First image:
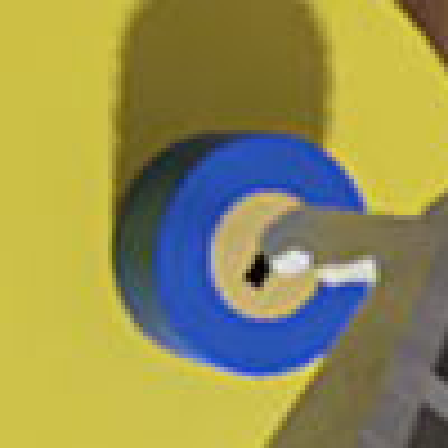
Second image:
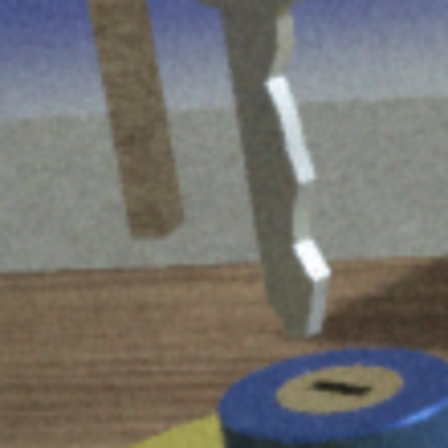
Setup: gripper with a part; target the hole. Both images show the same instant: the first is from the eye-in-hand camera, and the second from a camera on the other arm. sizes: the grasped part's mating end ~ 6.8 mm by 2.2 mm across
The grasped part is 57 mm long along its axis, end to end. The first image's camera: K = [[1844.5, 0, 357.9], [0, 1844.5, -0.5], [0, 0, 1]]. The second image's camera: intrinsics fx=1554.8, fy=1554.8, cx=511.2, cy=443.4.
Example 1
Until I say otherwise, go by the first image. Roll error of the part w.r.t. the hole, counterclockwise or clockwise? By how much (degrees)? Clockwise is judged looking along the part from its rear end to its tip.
3.3 degrees clockwise
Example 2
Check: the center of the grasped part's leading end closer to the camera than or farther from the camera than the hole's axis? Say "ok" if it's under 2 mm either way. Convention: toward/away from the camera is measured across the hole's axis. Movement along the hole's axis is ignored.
closer
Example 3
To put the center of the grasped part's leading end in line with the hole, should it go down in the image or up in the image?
down
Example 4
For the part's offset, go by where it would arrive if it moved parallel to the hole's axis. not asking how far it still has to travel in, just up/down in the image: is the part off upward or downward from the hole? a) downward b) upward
b
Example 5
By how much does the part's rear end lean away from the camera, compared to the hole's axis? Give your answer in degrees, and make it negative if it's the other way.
-0.6
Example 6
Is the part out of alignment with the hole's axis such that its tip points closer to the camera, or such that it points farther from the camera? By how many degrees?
0.6 degrees farther
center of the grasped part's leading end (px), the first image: [270, 239]
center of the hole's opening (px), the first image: [268, 255]
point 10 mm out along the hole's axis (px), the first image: [311, 262]
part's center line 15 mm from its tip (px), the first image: [338, 248]
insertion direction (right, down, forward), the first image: [-0.46, 0.05, 0.89]
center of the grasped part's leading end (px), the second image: [305, 332]
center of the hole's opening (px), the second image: [339, 388]
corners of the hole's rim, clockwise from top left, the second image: [304, 388], [319, 380], [374, 388], [360, 397]
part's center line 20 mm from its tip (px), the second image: [274, 128]
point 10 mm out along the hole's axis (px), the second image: [326, 294]
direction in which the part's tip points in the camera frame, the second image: [0.09, 0.91, 0.40]
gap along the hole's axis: 7.3 mm
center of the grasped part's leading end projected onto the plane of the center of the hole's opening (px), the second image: [315, 401]
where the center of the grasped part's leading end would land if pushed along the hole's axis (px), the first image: [240, 234]
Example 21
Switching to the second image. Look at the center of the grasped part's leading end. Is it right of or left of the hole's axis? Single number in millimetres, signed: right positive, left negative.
-2.5
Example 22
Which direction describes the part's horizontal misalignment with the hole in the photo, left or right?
Left
